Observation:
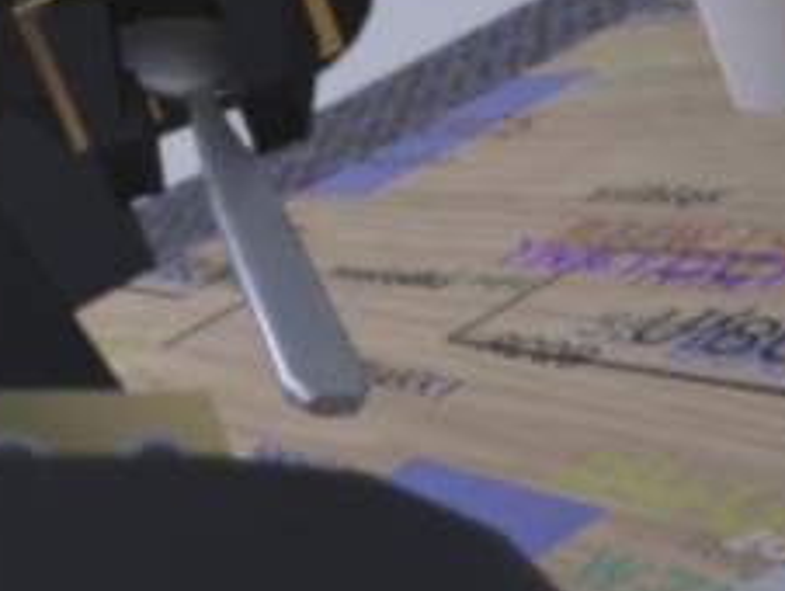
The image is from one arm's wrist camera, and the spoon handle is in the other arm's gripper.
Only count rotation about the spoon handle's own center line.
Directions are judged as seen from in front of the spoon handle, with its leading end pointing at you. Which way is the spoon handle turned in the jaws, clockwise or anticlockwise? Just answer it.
clockwise
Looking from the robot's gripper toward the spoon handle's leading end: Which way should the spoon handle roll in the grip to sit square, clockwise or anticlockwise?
clockwise
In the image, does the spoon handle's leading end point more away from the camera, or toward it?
toward
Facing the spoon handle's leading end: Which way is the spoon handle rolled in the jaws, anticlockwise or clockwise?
clockwise
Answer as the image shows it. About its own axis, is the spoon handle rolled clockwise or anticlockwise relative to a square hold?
clockwise
